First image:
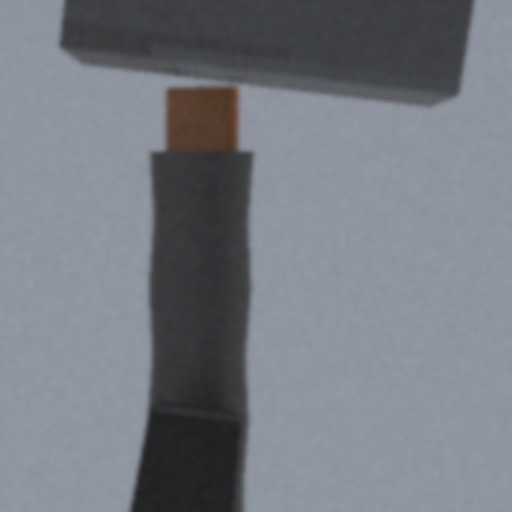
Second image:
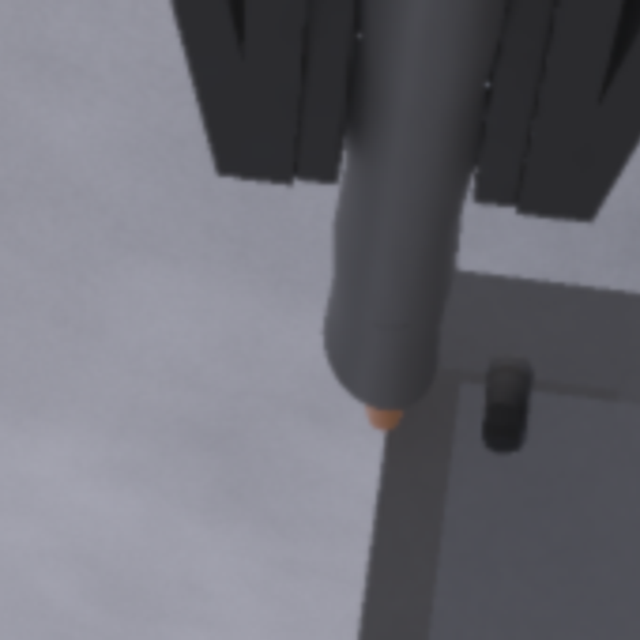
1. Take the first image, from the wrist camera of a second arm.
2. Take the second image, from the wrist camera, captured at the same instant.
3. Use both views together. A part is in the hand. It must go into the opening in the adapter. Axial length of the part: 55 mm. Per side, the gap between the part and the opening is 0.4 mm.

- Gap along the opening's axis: 0.5 mm

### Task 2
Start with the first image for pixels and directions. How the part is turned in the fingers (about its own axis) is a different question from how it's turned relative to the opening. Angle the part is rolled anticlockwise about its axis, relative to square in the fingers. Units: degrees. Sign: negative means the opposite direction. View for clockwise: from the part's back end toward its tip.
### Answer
22
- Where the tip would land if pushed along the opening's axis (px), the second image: [373, 391]

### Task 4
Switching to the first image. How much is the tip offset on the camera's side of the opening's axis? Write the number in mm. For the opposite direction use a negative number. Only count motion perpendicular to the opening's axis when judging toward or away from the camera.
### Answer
-8.2

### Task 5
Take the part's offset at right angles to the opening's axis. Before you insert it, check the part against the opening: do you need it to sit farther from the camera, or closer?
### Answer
Closer
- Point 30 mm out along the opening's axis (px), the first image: [145, 460]
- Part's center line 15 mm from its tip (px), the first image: [199, 274]

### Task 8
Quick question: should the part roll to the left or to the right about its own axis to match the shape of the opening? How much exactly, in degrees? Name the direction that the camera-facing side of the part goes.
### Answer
22° right
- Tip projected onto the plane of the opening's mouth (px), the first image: [203, 80]
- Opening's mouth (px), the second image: [507, 403]
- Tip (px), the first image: [202, 86]
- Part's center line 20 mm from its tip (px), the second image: [401, 202]

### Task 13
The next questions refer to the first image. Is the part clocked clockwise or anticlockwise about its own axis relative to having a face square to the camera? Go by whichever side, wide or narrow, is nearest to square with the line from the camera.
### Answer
Anticlockwise
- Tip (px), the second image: [374, 386]
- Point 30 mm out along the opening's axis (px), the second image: [584, 49]

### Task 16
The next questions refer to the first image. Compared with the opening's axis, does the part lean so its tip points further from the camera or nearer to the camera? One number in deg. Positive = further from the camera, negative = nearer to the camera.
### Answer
1

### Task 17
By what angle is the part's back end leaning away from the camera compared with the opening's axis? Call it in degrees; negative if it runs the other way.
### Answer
-1
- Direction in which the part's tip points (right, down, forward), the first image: [0.00, -0.98, -0.19]

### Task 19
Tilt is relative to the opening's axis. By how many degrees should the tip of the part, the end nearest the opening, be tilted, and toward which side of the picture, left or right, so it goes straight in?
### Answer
7° to the right
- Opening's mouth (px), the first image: [195, 74]
